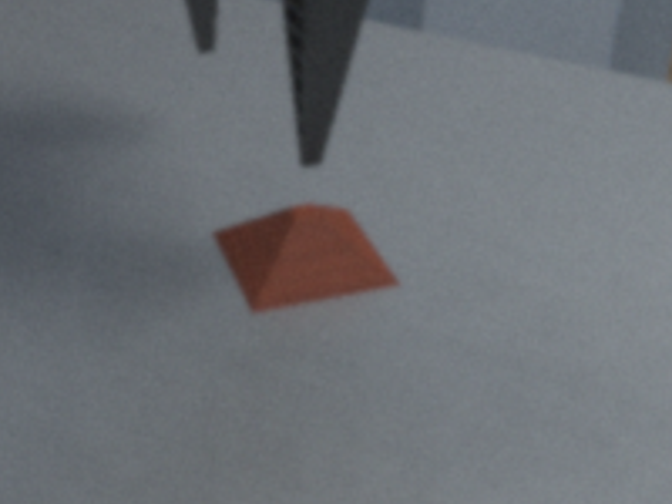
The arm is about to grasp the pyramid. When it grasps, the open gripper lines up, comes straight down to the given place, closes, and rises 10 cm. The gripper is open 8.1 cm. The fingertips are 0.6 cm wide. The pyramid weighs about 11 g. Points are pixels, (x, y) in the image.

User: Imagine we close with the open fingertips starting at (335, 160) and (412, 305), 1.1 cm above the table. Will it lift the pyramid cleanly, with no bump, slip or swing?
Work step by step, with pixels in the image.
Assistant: Way in: clear.
Between the pads: nothing. They close 0.5 cm short of it.
Answer: No
